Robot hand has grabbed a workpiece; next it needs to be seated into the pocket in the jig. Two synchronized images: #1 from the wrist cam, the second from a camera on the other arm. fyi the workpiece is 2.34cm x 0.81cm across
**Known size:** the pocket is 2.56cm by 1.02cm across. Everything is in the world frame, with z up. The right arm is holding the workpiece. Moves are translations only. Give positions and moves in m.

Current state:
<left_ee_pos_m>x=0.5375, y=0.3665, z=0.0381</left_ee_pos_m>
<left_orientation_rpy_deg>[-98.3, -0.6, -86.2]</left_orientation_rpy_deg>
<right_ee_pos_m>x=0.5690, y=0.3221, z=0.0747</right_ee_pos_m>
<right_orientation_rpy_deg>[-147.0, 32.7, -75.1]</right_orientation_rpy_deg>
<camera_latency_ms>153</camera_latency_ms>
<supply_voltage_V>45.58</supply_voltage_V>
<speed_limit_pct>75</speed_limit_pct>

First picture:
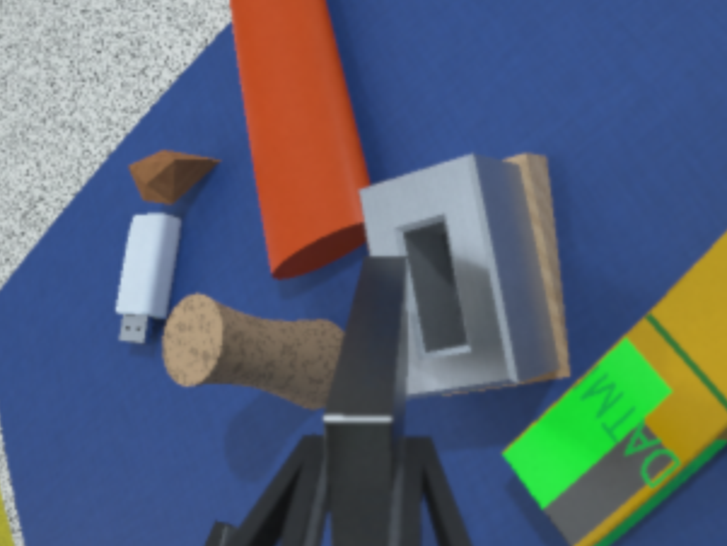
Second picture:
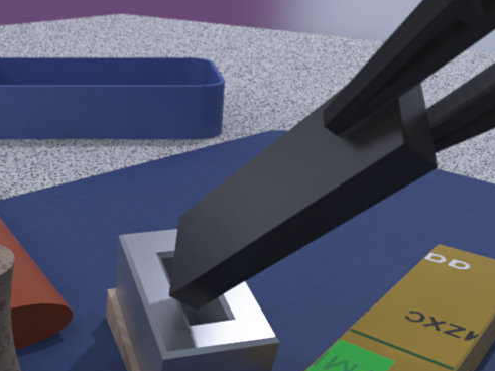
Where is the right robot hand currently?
x=0.5690, y=0.3221, z=0.0747
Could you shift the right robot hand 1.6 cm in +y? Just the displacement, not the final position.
x=0.0000, y=0.0160, z=0.0000
